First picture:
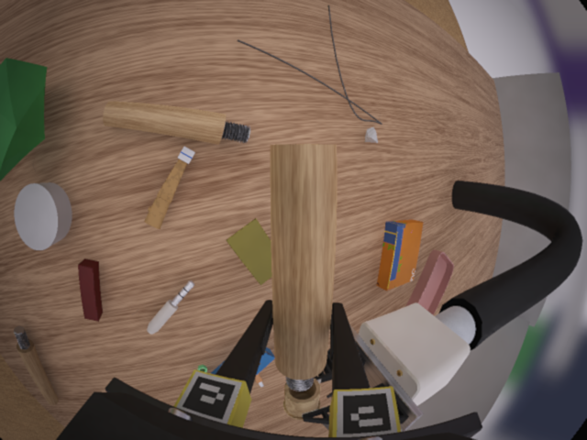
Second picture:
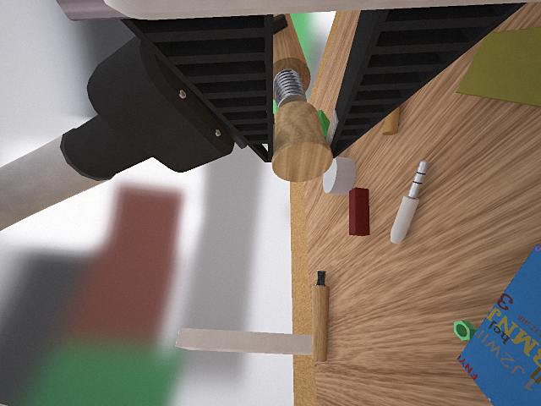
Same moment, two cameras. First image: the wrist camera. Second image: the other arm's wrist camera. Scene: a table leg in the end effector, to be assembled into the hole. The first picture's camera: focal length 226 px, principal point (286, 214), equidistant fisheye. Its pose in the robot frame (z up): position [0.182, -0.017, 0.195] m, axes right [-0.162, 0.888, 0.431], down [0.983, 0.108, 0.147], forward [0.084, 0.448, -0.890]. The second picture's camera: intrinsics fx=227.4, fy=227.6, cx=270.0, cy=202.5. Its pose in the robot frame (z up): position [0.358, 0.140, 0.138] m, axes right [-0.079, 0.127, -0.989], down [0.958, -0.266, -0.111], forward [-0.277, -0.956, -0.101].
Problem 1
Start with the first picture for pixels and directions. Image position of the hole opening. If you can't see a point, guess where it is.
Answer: (302, 388)
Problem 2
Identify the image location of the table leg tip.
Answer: (299, 380)
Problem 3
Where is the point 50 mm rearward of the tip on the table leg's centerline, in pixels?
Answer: (301, 322)
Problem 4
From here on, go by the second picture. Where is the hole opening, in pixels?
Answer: (295, 121)
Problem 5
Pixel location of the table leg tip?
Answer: (292, 109)
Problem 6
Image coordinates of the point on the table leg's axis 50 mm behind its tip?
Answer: (281, 55)
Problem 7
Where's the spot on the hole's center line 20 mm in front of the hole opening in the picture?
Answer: (290, 94)
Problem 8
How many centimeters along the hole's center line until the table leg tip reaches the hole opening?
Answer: 1.1 cm
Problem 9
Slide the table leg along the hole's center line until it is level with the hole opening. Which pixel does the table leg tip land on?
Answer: (295, 124)
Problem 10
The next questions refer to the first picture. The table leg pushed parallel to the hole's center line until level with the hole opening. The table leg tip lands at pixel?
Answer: (299, 389)
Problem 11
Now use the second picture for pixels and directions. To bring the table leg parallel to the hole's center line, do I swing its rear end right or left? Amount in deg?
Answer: right, 1 degree
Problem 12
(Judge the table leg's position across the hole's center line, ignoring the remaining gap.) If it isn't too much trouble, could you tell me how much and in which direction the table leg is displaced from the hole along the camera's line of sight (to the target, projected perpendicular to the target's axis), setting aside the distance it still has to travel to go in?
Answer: 2 mm away from the camera
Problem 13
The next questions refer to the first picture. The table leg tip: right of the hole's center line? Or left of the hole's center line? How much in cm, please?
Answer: left, 0.2 cm
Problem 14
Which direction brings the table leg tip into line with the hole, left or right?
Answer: right
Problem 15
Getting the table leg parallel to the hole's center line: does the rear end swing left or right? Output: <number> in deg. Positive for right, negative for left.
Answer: -1
